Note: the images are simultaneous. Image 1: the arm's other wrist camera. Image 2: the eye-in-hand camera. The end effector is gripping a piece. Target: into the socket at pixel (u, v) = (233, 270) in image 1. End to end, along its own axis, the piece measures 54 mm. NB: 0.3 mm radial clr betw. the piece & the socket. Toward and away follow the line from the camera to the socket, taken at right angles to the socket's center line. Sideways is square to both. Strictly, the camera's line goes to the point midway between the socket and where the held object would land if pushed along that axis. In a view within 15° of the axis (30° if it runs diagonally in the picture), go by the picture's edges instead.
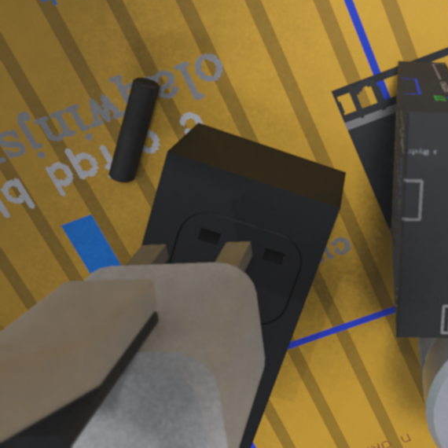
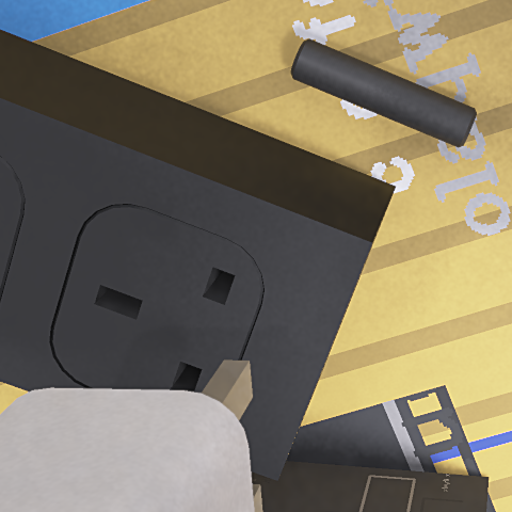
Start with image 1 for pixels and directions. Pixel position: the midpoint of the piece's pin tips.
[203, 281]
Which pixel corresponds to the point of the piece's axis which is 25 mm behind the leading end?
[169, 339]
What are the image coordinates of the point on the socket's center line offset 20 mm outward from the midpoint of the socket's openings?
[218, 303]
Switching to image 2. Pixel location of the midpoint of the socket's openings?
[155, 316]
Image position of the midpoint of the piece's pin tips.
[186, 438]
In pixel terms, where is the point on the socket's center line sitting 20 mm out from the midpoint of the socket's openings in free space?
[115, 365]
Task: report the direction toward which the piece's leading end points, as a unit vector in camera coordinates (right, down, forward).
[0.04, -0.30, 0.95]
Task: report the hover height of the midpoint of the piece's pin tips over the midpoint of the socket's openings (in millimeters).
38.2
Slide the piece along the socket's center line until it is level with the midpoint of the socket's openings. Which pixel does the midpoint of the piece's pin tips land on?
[250, 330]
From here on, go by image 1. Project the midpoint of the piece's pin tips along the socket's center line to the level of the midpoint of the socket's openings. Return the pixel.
[235, 220]
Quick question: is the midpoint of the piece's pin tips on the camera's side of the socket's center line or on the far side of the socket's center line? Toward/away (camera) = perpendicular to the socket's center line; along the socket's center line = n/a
camera's side
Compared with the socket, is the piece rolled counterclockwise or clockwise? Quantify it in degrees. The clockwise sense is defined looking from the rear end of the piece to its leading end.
23° counterclockwise
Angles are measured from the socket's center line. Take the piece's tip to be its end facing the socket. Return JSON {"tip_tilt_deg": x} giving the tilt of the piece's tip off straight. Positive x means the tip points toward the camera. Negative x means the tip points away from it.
{"tip_tilt_deg": 2}
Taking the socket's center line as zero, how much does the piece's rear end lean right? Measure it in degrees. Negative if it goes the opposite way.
-1
